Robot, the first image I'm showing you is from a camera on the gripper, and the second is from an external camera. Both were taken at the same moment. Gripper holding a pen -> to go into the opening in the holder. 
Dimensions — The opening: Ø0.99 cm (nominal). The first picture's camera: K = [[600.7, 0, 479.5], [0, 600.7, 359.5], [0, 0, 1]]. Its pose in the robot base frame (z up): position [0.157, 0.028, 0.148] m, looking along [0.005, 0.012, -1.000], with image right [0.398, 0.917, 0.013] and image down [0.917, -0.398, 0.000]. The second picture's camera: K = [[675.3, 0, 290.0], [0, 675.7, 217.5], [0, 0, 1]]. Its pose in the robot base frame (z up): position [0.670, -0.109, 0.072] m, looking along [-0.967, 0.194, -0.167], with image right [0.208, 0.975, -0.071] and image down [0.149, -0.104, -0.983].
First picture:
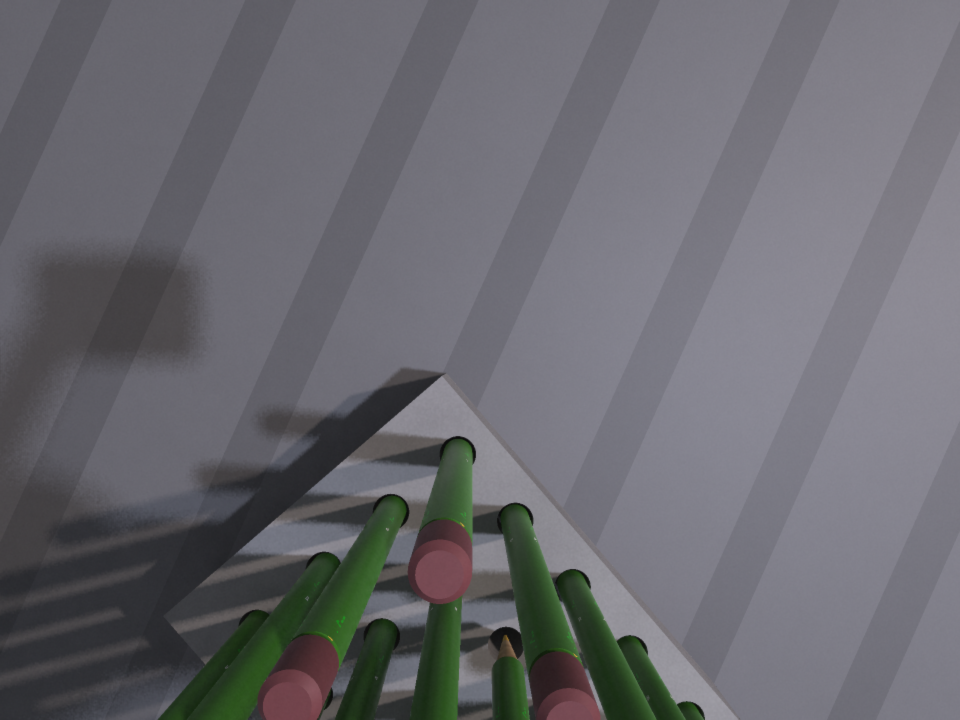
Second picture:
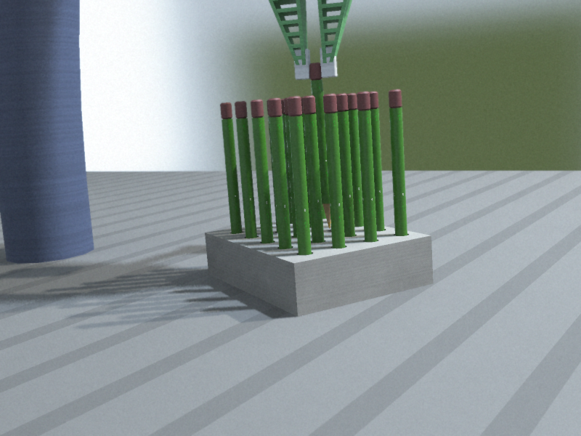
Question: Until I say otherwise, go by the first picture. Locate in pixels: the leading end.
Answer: (505, 636)

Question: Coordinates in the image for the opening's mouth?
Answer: (506, 644)

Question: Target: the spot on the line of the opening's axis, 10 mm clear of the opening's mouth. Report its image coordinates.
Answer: (508, 663)

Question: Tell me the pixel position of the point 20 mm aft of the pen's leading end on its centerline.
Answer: (508, 677)

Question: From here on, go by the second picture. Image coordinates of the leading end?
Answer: (329, 228)

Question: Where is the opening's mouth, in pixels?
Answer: (329, 230)

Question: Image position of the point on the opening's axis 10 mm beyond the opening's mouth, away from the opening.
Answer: (328, 216)

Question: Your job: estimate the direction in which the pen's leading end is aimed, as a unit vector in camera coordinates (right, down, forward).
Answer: [0.10, 0.98, 0.18]

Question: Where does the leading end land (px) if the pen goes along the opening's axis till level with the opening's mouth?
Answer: (329, 230)

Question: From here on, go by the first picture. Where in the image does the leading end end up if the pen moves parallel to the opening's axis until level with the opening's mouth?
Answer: (505, 634)

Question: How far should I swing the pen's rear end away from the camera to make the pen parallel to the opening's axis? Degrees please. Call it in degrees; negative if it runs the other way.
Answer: -1.2

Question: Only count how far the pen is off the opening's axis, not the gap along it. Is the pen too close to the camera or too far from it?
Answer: Too close

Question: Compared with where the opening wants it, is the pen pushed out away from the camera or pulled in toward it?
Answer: Pulled in

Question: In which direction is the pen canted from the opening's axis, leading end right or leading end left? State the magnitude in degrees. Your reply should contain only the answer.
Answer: 1.4° right

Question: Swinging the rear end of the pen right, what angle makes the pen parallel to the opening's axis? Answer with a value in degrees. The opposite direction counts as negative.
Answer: +1.4
